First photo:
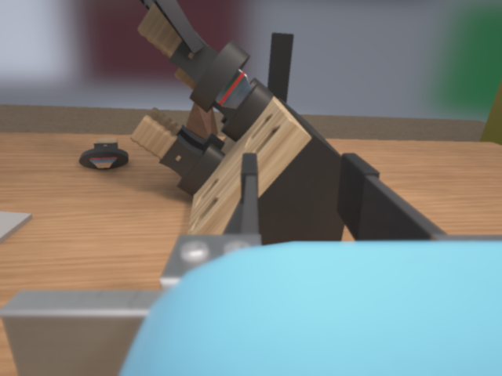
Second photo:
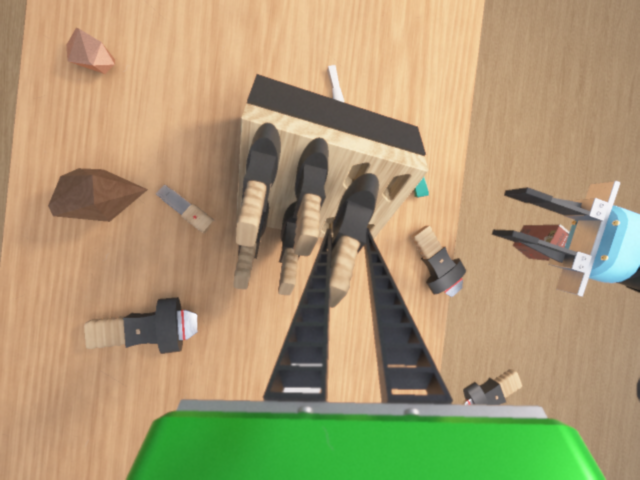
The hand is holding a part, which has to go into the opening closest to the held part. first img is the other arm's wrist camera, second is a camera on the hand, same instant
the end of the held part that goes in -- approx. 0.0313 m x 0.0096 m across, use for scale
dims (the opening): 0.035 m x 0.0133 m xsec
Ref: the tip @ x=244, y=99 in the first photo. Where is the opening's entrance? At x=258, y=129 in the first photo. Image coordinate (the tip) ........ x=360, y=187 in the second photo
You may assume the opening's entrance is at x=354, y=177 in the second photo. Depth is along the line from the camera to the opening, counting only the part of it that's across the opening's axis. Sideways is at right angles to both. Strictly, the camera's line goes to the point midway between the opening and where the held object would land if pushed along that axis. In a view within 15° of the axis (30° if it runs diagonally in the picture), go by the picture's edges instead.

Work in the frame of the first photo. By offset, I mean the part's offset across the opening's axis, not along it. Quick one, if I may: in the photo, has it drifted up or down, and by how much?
Up, 12 mm
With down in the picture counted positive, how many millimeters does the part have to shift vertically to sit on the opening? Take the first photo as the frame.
12 mm
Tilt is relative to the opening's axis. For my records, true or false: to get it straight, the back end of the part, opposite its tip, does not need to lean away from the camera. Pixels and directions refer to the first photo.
True
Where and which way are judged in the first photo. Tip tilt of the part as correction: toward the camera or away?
As correction, the tip should be tilted 14° away from the camera.
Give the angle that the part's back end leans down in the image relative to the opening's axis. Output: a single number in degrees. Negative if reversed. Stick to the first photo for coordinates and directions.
-1
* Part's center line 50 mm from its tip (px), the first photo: x=196, y=58
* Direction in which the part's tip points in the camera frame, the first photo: [0.77, 0.63, 0.09]
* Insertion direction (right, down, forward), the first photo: [0.77, 0.55, 0.32]
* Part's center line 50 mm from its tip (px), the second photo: x=348, y=234
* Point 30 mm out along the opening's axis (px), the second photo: x=356, y=202
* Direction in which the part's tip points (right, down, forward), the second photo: [0.24, -0.75, 0.61]
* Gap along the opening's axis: 25 mm
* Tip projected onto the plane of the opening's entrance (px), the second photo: x=359, y=166
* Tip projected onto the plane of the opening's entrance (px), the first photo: x=267, y=117
